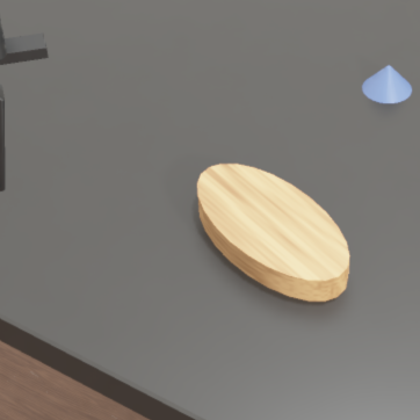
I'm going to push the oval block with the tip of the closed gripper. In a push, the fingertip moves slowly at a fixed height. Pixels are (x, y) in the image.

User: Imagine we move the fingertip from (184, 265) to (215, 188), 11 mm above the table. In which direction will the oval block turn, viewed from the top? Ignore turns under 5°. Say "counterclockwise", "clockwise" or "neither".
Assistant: clockwise
